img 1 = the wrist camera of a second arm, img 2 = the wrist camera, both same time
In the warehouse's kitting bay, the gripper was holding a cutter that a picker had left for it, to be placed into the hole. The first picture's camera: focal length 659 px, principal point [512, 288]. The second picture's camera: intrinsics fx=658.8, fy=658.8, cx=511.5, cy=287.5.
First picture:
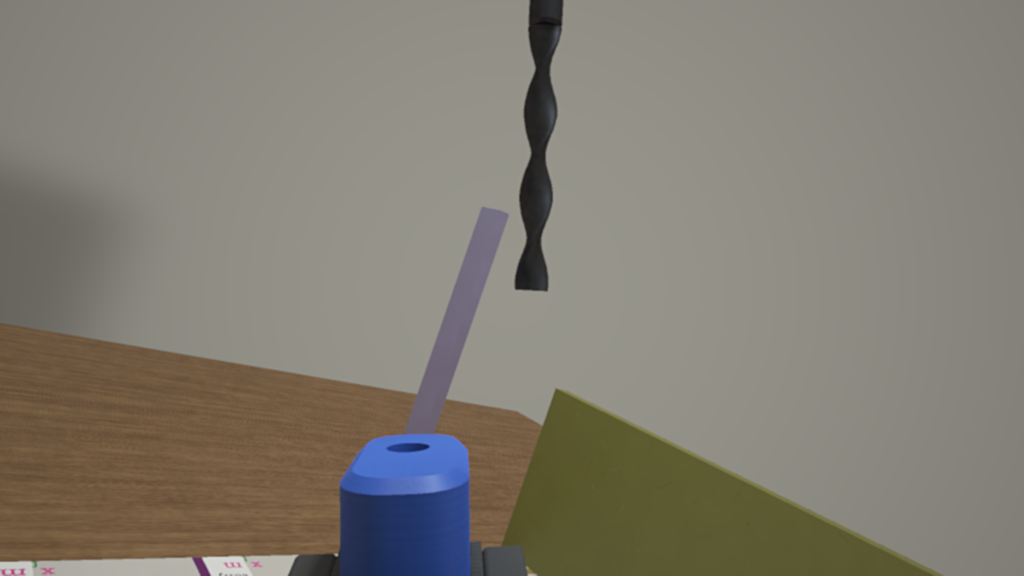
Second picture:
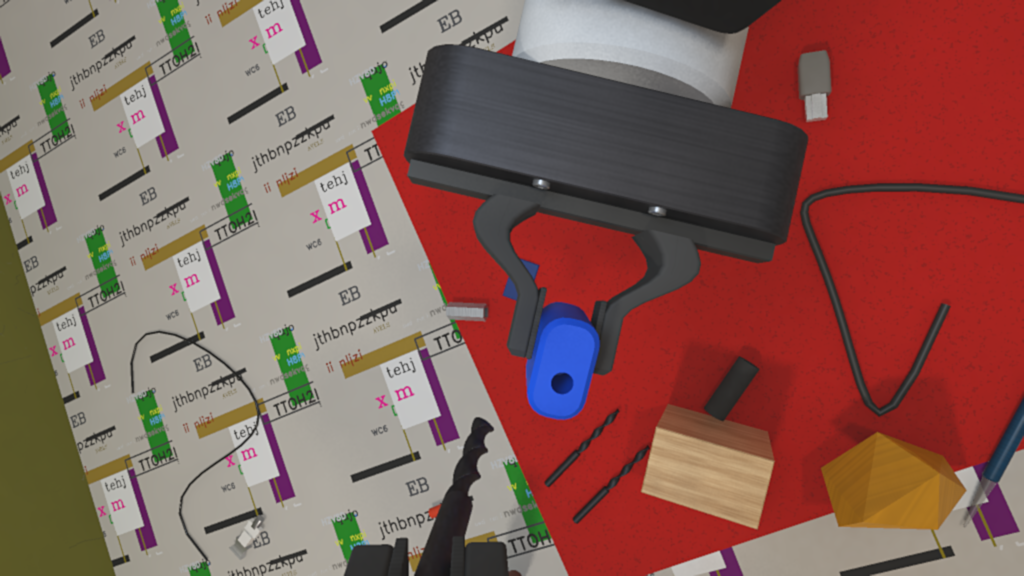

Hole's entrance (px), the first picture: [408, 447]
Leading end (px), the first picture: [531, 290]
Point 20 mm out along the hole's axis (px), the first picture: [406, 309]
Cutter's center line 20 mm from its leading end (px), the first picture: [537, 166]
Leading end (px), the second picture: [483, 424]
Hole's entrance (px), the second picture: [562, 383]
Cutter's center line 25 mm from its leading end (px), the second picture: [470, 465]
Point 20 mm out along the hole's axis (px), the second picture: [568, 406]
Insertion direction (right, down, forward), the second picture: [0.00, -0.14, 0.99]
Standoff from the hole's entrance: 22.7 mm
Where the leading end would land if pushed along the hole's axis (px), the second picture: [487, 395]
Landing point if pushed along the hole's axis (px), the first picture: [532, 432]

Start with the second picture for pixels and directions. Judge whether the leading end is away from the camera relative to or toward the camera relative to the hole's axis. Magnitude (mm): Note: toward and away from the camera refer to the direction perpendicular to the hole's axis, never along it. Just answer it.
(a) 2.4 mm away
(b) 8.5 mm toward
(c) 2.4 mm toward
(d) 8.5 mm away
a

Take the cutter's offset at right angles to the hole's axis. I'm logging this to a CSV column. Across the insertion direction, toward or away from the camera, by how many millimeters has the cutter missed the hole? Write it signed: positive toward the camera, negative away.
-2.4

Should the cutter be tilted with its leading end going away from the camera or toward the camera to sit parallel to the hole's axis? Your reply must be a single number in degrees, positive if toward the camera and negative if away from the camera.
+1

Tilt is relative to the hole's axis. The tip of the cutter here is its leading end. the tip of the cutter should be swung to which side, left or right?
left

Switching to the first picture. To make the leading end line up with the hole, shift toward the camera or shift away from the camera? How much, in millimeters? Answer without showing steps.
Toward, 8.5 mm

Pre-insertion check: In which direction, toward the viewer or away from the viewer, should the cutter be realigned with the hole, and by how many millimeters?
Toward the viewer, 8.5 mm
